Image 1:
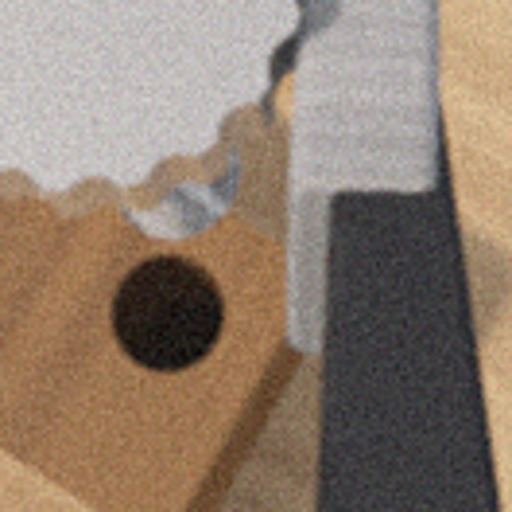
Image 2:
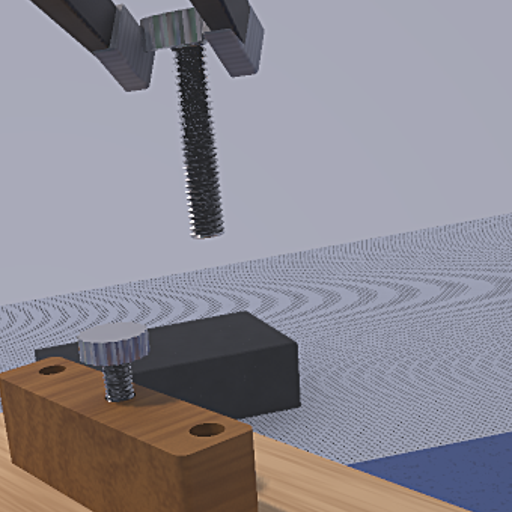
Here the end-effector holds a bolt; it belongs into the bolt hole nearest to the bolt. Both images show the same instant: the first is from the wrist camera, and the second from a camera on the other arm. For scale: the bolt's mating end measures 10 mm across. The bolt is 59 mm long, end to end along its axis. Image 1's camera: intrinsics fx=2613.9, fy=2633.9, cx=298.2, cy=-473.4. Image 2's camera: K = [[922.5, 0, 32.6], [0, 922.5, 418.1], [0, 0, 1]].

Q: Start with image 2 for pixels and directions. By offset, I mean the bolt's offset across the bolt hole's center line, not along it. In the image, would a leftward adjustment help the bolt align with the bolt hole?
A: Yes
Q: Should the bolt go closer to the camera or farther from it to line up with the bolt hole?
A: Closer
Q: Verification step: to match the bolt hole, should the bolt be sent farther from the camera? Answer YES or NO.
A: NO
